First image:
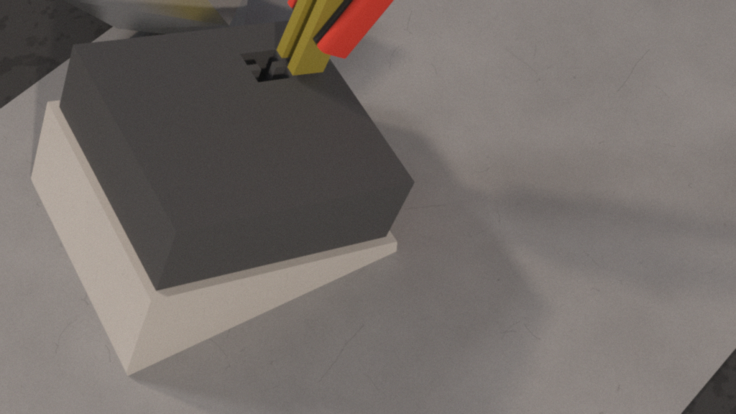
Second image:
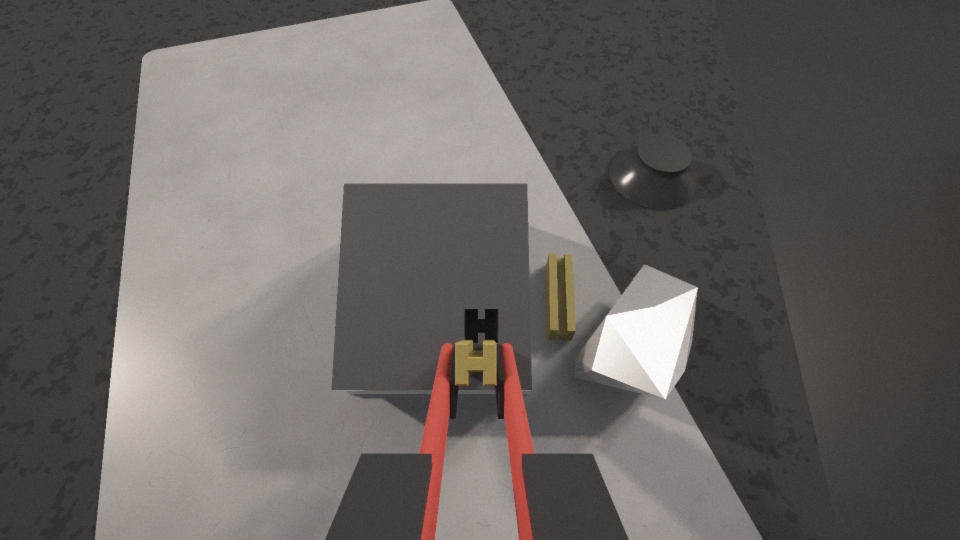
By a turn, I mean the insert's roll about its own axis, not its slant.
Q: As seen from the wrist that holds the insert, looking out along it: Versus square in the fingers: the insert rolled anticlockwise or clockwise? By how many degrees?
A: 0.0°

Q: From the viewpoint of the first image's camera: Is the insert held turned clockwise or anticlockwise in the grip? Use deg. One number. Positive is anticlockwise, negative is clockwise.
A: 0.0
